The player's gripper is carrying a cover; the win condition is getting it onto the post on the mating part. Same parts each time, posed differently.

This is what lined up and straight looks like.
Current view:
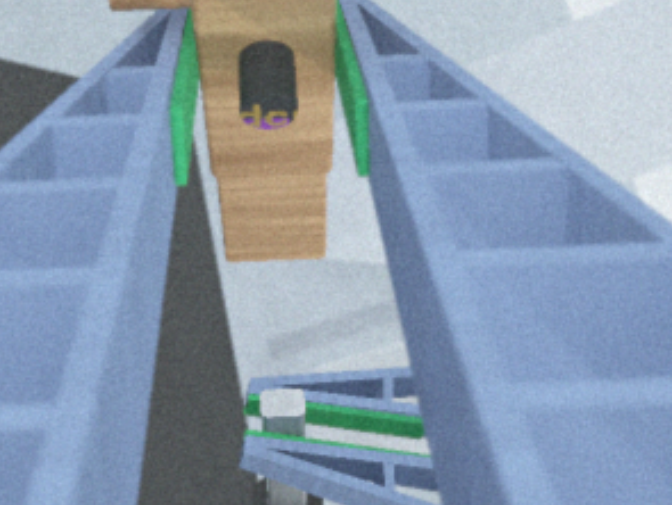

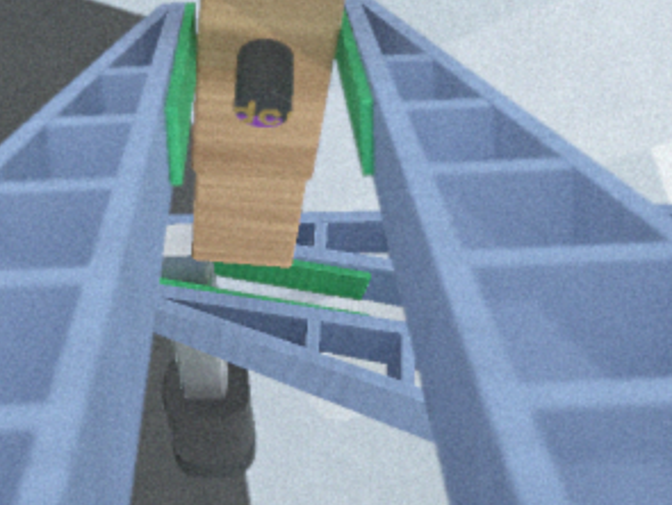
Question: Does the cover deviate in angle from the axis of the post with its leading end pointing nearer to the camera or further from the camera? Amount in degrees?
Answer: 1 degree nearer
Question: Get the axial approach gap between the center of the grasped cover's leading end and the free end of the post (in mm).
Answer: 1.5

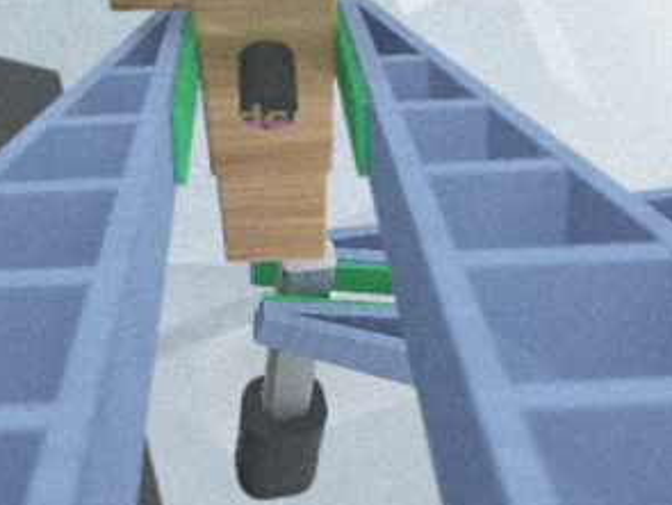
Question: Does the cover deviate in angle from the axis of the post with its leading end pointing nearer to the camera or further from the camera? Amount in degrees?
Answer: 2 degrees further
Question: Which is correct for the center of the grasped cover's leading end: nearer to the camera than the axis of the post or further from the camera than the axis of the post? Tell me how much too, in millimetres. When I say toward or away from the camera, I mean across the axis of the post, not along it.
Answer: 1.6 mm nearer
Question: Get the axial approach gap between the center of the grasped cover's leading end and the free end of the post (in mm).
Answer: 9.1

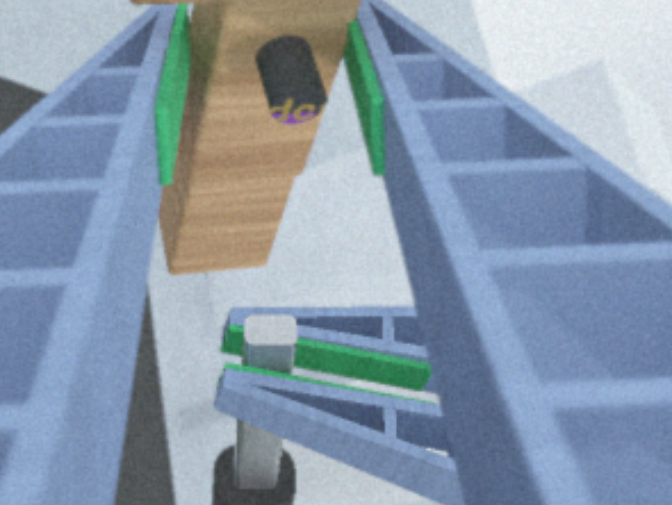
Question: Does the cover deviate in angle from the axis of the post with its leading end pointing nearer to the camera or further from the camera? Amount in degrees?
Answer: 0 degrees
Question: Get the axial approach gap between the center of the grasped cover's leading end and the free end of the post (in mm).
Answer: 24.7

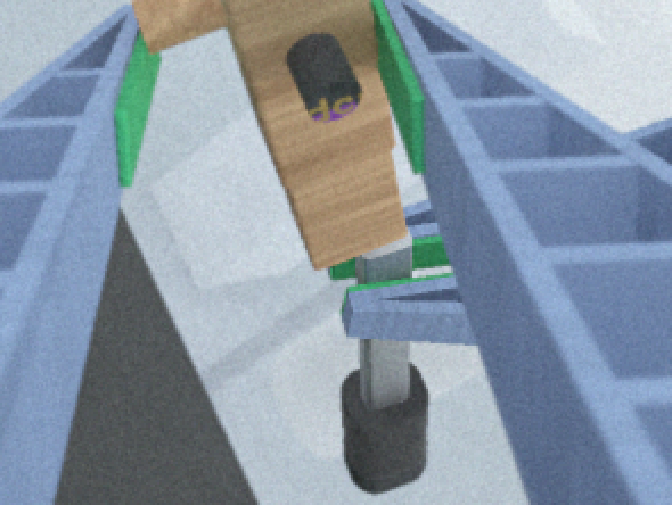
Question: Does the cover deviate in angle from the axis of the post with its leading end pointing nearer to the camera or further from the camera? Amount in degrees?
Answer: 1 degree further
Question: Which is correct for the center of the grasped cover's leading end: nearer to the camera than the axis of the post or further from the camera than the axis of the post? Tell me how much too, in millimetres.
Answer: 2.1 mm nearer
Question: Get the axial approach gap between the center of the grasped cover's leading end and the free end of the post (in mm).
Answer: 7.7

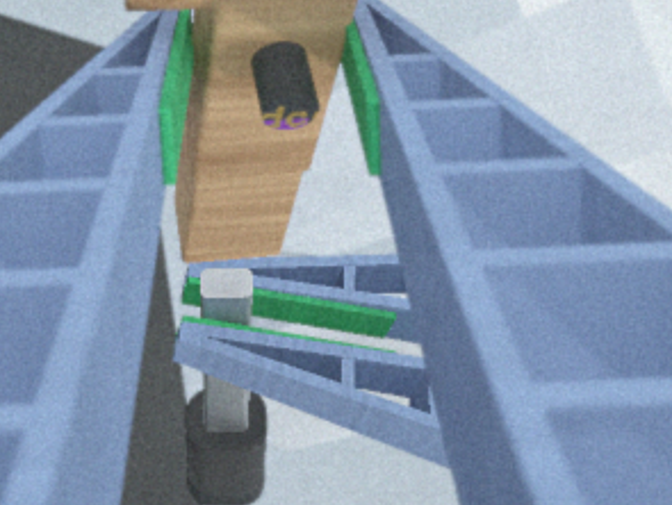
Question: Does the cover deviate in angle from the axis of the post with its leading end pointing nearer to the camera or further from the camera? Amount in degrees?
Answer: 0 degrees
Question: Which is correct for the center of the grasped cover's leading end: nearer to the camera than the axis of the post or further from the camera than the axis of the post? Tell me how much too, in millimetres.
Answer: 0.3 mm nearer
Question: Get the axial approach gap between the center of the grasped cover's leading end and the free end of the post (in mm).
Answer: 17.8

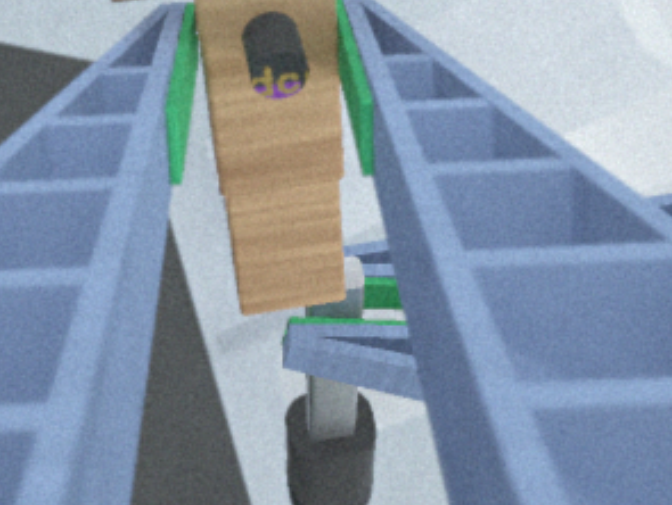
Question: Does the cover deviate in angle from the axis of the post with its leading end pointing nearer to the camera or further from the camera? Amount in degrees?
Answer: 13 degrees nearer
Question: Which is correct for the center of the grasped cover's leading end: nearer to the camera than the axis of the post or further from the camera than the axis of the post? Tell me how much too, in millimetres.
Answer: 2.7 mm nearer
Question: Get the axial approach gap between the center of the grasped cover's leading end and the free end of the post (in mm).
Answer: 3.9

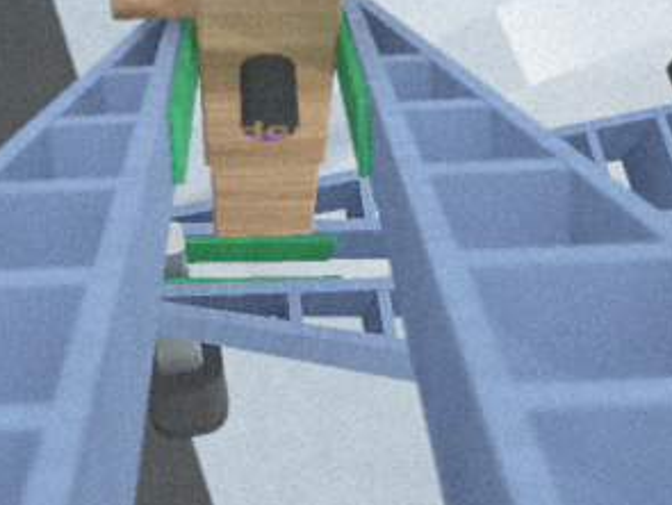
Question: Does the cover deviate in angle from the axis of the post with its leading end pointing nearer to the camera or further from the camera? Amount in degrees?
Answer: 0 degrees
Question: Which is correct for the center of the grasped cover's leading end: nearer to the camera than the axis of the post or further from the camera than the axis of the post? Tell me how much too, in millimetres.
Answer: 3.2 mm further
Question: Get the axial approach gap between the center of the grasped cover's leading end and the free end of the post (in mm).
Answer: 2.3
